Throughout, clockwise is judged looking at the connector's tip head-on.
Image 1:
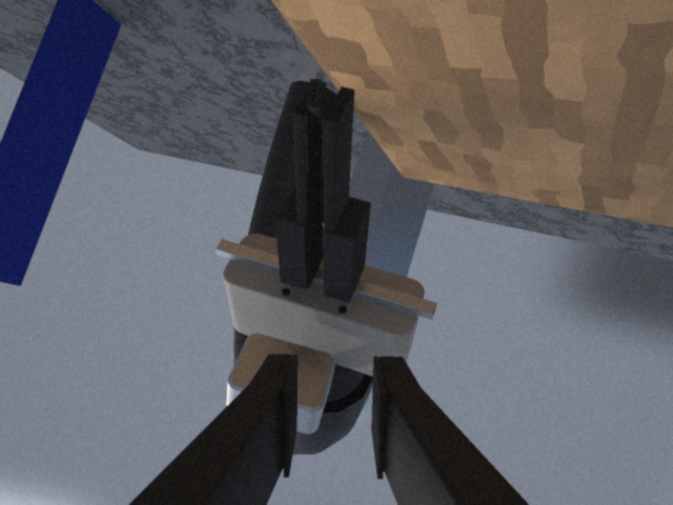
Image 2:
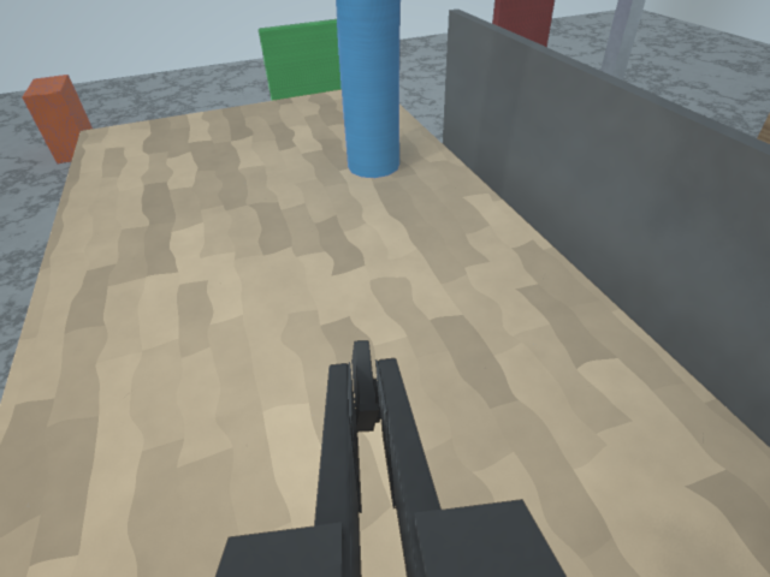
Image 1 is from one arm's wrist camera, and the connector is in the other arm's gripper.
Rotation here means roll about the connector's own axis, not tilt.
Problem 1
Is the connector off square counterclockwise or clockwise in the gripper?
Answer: counterclockwise
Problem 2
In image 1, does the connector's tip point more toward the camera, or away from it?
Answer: toward
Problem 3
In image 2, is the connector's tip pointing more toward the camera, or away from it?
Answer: away
